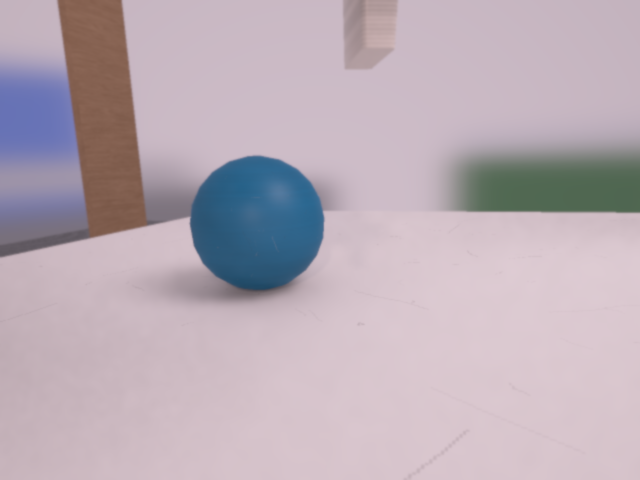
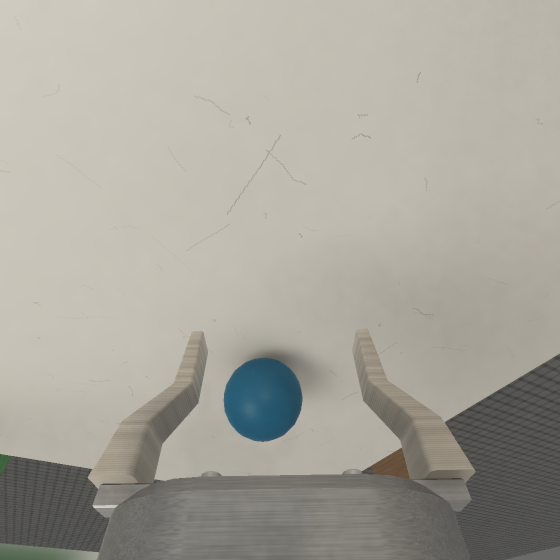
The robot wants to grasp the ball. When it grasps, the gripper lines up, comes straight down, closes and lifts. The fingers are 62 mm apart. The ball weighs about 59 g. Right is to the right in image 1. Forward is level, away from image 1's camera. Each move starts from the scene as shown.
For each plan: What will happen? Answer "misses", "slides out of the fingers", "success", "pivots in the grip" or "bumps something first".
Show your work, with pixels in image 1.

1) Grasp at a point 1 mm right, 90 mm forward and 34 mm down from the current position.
Open fingertips: (170, 218) and (338, 209)
Their height above the table: 36 mm
Way in: clear.
The fingers overlap it by 14 mm from their tips.
They meet a corner or a slope.
That's too steep for friction to hold.
Answer: slides out of the fingers

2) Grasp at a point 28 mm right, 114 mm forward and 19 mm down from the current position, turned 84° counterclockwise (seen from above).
Open fingertips: (324, 166) and (331, 168)
Their height above the table: 51 mm
Way in: clear.
Between the pads: nothing. They close 6 mm to the side of it.
Answer: misses

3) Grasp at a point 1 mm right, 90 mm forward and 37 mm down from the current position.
Open fingertips: (172, 225) and (339, 216)
Their height above the table: 33 mm
Way in: clear.
The fingers overlap it by 17 mm from their tips.
They meet a corner or a slope.
That's too steep for friction to hold.
Answer: slides out of the fingers

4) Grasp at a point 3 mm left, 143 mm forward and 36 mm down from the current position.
Open fingertips: (201, 208) and (326, 202)
Their height above the table: 34 mm
Way in: clear.
The fingers overlap it by 14 mm from their tips.
They meet a corner or a slope.
That's too steep for friction to hold.
Answer: slides out of the fingers

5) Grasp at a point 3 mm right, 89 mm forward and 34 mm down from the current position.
Open fingertips: (176, 219) and (344, 210)
Their height above the table: 35 mm
Way in: clear.
The fingers overlap it by 14 mm from their tips.
They meet a corner or a slope.
That's too steep for friction to hold.
Answer: slides out of the fingers
